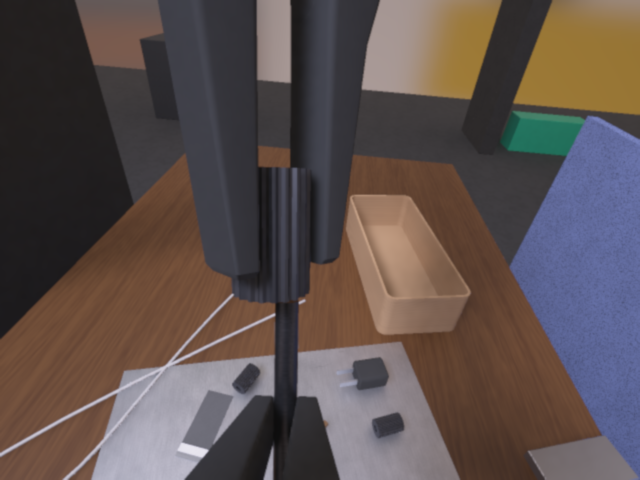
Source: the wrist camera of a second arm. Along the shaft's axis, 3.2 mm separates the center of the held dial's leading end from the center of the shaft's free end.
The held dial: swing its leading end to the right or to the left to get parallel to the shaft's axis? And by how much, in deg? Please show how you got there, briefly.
Leading end at (271, 290)
20 mm back along its center line: (271, 187)
If it were straight, that would be at (272, 188)
The difference has a component of 1.3 px to the left
At about 5.31 px/mm, that's 1.3 / 5.31 = 0.2 mm
Its back end leans asin(0.2 / 20) = 1° that way, so its leading end points to the right
Answer: 1 degree left
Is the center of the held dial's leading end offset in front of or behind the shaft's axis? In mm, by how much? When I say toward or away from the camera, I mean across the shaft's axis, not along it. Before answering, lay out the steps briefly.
Leading end at (271, 290), shaft at (287, 300)
Gap along the axis ≈ 3.2 mm
Pushed straight on, it lands at (271, 307)
Its miss has a component of 6.1 px toward the viewer
Scale that way ≈ 0.94 px/mm
Offset = 6.1 / 0.94 = 6.5 mm
Answer: 6.5 mm in front
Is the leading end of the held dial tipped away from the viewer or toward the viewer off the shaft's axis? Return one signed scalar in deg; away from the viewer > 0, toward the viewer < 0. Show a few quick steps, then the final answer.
If it were straight, the held dial would be seen about 81° from end-on
It's seen about 73° from end-on
Its back end leans 81 - 73 = 8° toward the viewer, so its leading end points away from the viewer
Answer: 8
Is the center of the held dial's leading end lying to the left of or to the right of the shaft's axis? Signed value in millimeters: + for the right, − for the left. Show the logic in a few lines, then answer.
Leading end at (271, 290), shaft at (287, 300)
Gap along the axis ≈ 3.2 mm
Pushed straight on, it lands at (271, 307)
Its miss has a component of 15.6 px to the left
Scale that way ≈ 4.92 px/mm
Offset = 15.6 / 4.92 = 3.2 mm
Answer: -3.2
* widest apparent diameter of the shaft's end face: 24 px
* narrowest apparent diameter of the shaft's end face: 4 px
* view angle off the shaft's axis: 80 degrees
